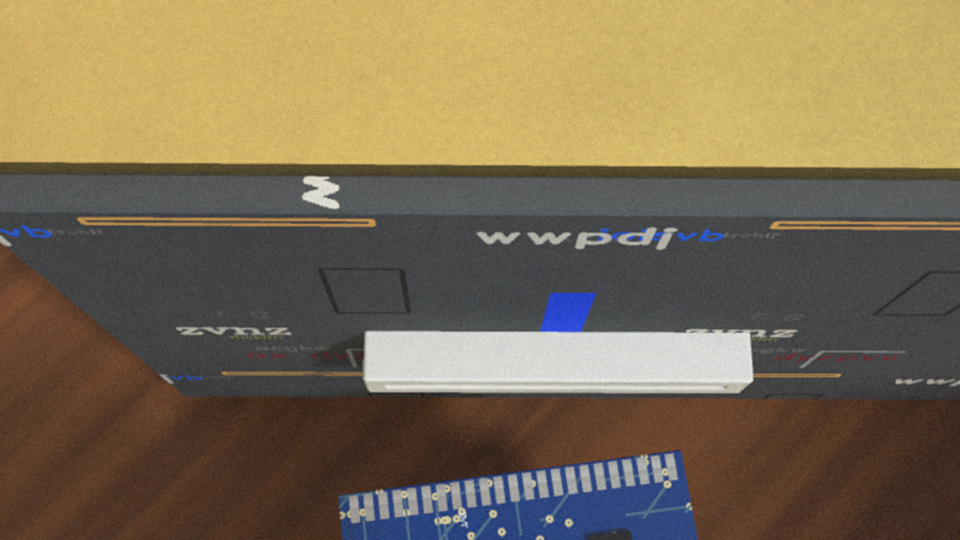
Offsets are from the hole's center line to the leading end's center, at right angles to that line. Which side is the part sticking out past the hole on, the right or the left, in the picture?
left

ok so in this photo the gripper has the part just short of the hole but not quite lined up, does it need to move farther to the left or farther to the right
farther to the right

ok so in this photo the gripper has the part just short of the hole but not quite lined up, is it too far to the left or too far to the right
too far to the left

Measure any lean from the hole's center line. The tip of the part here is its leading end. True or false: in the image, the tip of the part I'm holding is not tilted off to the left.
False

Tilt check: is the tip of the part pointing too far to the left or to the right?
left
